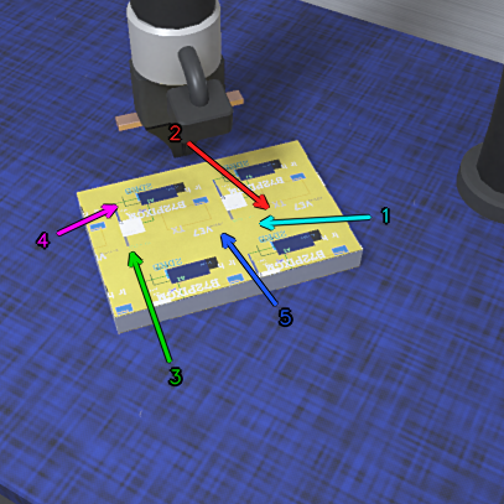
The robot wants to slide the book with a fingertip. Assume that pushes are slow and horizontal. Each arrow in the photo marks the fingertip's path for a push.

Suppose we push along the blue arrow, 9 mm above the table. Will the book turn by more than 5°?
No.
